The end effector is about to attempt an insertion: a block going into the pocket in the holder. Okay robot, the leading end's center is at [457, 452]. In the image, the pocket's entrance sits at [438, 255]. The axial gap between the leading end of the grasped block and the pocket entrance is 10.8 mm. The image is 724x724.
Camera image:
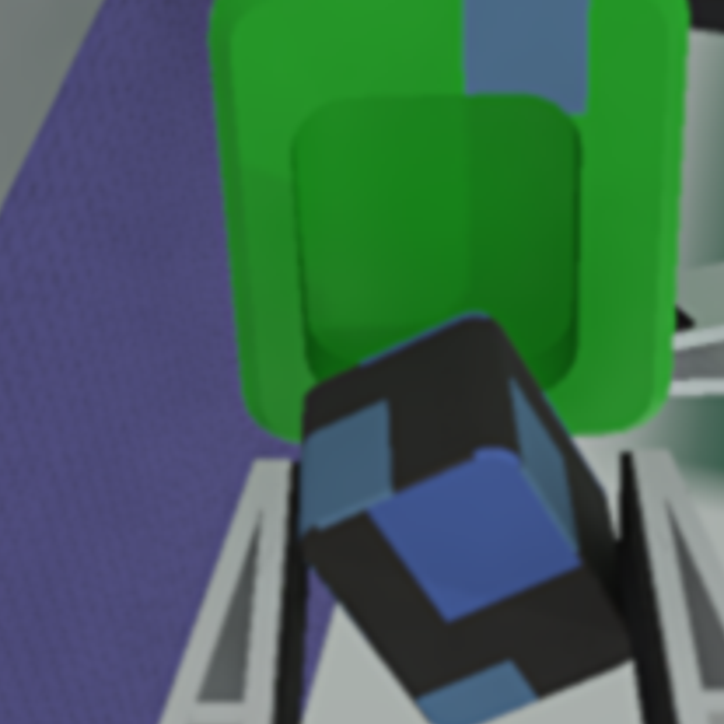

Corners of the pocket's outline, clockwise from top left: [286, 99], [582, 90], [577, 397], [308, 404]
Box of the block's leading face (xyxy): [290, 300, 617, 589]
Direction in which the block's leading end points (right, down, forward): [-0.03, -0.52, 0.85]
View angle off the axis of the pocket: 31°
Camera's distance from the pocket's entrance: 17.6 cm
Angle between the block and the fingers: 2°
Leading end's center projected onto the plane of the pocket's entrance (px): [454, 384]
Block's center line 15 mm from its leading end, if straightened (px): [462, 558]
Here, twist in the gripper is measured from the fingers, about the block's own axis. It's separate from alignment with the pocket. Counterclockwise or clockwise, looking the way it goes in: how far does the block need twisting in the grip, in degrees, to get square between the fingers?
clockwise, 27 degrees
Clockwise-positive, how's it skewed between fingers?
-27°
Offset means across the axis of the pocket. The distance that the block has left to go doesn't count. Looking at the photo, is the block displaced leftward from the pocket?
No
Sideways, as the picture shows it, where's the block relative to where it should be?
Too far right
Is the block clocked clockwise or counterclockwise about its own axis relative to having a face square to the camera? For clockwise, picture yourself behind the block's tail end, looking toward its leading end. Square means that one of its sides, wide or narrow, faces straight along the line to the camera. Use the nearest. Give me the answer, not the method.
Counterclockwise
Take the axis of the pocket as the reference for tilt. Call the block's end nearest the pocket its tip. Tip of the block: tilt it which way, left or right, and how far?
2° to the right
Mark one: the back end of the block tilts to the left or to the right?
right
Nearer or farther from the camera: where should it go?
nearer
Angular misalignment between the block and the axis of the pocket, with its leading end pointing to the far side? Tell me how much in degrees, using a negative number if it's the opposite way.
-1
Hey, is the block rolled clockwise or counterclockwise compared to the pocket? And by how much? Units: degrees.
27° counterclockwise
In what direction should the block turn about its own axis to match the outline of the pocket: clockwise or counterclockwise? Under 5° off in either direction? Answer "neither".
Clockwise
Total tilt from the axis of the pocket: 2°
